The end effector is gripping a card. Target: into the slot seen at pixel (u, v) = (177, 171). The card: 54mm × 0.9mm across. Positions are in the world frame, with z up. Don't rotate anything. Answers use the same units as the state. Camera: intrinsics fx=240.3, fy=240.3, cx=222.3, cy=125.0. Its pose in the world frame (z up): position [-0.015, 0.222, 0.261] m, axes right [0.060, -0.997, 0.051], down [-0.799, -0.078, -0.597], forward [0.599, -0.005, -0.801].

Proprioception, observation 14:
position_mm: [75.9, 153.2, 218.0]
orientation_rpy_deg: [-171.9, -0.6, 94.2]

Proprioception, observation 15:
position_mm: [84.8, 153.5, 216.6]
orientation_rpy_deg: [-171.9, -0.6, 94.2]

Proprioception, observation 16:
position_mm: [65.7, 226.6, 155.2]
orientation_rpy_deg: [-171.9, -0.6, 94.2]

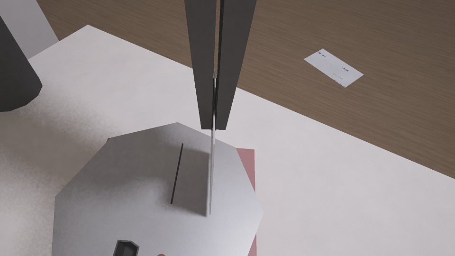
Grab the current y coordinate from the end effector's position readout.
226.6
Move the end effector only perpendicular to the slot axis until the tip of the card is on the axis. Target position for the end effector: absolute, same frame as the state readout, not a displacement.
[73.5, 254.6, 155.2]
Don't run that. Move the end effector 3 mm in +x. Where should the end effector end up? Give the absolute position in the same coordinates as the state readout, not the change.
[68.7, 226.6, 155.2]
